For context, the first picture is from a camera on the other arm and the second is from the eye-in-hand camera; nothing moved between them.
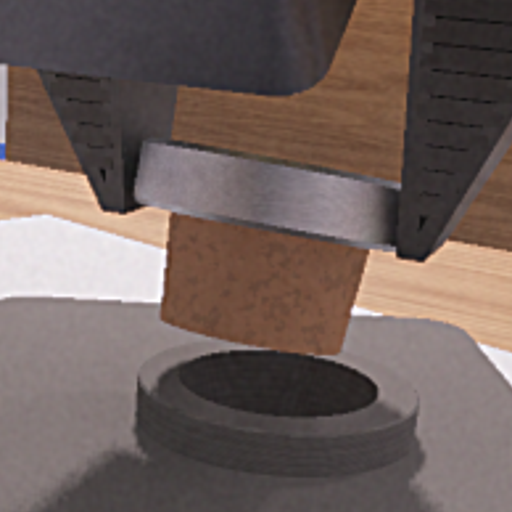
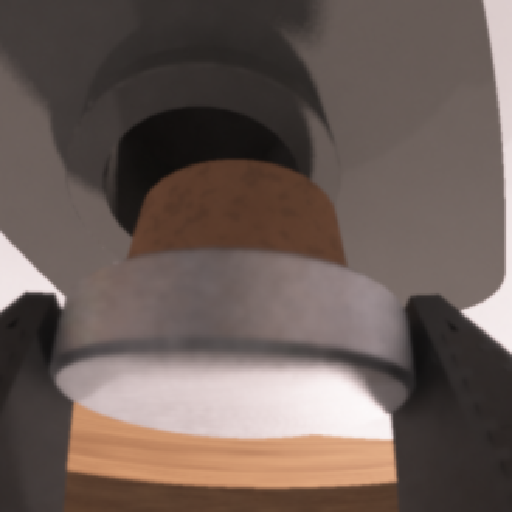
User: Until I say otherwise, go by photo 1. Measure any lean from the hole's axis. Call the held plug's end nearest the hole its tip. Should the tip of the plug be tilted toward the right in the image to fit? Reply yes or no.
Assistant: yes

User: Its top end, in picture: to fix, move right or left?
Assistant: left

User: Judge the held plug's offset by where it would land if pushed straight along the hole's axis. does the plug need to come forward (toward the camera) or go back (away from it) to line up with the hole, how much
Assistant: forward, 2.9 mm

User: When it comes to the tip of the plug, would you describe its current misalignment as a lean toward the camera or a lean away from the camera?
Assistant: Toward

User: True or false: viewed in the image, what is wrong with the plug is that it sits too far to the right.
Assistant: False
